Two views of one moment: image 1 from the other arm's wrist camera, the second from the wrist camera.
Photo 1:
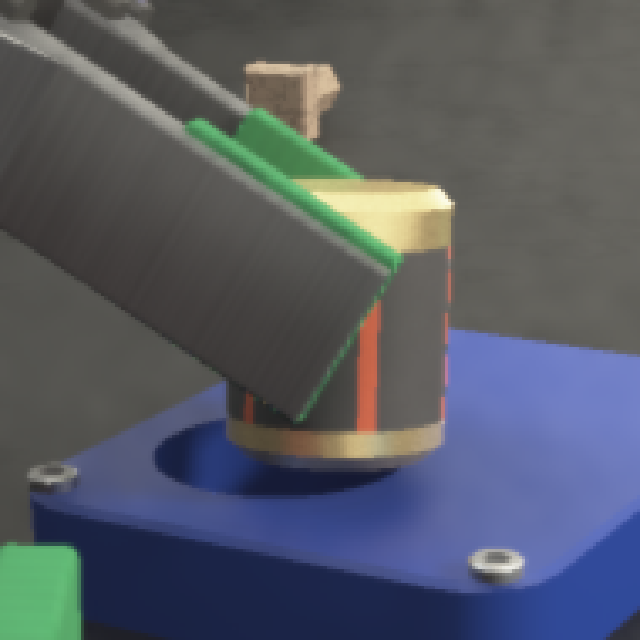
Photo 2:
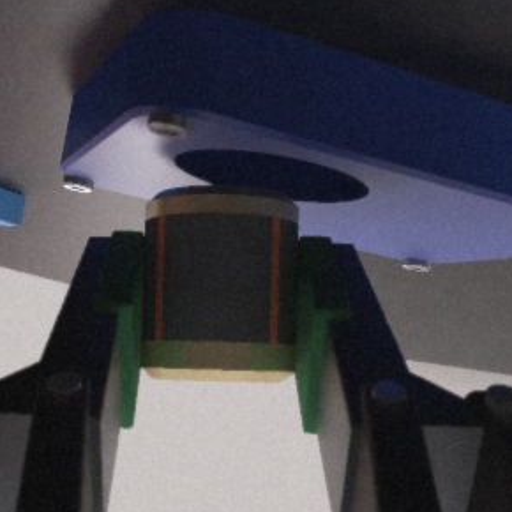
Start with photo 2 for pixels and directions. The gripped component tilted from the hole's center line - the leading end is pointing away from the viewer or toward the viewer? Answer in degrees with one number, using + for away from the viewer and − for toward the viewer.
0
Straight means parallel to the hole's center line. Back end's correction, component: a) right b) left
b
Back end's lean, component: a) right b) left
a
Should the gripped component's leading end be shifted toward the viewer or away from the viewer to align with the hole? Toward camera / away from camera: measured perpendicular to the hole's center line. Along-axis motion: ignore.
toward
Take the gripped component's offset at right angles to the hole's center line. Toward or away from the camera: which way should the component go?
Toward the camera
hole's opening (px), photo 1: [280, 453]
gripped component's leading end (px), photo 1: [334, 452]
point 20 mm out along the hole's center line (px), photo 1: [277, 309]
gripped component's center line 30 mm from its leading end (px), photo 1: [340, 220]
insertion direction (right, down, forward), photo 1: [0.01, 0.88, 0.47]
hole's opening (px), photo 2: [270, 178]
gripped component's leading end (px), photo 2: [222, 197]
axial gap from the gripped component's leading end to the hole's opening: 3 mm
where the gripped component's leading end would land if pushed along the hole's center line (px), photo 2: [225, 180]
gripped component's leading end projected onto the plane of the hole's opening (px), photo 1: [334, 475]
